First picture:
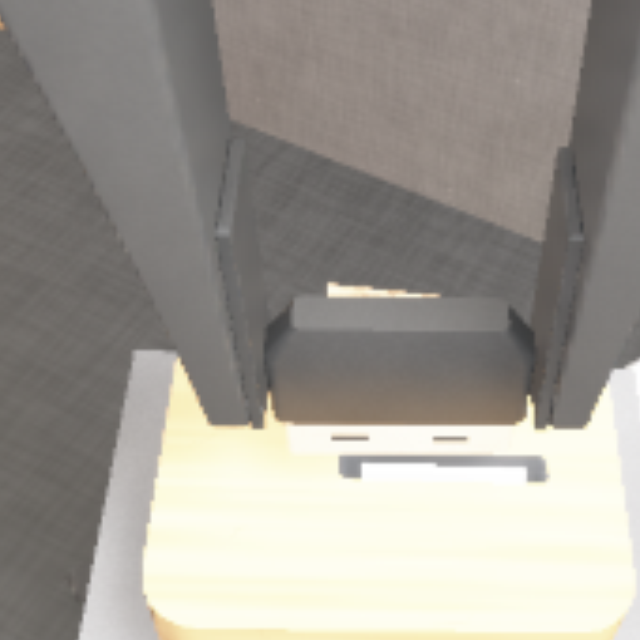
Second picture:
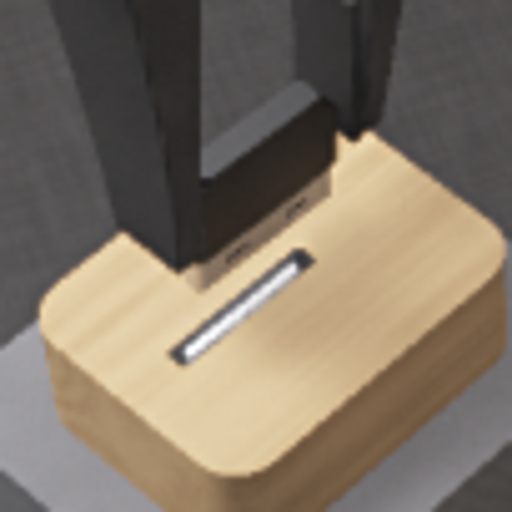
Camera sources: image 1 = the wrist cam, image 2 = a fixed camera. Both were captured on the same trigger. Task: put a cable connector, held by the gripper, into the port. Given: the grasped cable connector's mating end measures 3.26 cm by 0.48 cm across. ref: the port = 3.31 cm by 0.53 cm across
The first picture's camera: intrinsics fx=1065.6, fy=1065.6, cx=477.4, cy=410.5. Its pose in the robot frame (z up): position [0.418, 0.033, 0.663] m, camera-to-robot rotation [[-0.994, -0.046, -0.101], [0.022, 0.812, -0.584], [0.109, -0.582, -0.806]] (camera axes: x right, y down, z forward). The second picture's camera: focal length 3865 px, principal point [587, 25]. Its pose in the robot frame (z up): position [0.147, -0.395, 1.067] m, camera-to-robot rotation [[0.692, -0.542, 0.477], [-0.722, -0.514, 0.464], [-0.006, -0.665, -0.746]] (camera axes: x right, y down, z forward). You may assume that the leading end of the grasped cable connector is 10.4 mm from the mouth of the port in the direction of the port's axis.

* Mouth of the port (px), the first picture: [444, 467]
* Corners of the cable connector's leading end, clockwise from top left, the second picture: [181, 281], [315, 180], [333, 194], [200, 296]
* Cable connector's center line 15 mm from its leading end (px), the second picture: [255, 181]
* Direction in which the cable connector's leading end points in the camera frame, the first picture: [-0.06, 0.59, 0.81]
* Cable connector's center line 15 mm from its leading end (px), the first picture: [400, 379]
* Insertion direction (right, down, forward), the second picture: [0.01, 0.67, 0.75]
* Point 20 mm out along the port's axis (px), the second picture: [233, 235]
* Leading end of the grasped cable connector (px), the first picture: [400, 441]
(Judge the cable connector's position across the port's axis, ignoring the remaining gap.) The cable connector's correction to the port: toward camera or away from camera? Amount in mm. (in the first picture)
Away from camera, 3.3 mm.
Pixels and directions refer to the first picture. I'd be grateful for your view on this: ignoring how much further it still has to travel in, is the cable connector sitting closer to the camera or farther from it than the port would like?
closer
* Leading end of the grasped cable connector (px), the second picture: [258, 237]
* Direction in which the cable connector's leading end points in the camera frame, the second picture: [-0.03, 0.69, 0.73]
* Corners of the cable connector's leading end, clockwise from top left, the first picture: [289, 427], [509, 428], [511, 455], [287, 454]
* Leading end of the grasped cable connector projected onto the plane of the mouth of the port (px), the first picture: [397, 479]
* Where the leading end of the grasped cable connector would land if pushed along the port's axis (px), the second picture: [262, 274]
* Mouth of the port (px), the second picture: [241, 306]
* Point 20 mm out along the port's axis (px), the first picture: [456, 391]
